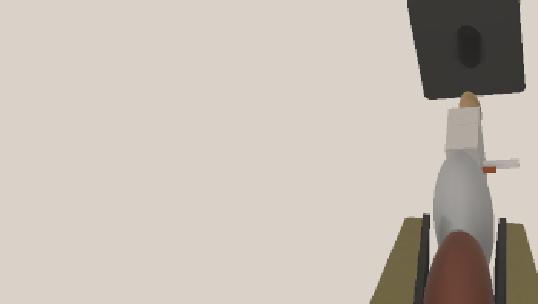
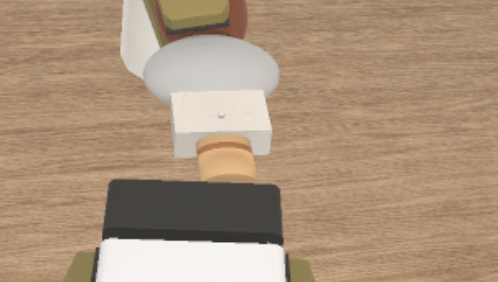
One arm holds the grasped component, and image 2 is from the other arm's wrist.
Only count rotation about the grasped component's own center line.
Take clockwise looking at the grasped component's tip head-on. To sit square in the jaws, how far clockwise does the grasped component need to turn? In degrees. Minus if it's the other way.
-8
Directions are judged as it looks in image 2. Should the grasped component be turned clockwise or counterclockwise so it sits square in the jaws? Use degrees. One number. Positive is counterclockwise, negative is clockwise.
8
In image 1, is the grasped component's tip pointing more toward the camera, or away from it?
away
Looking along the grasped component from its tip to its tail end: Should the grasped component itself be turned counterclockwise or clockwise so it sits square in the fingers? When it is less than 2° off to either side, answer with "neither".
counterclockwise
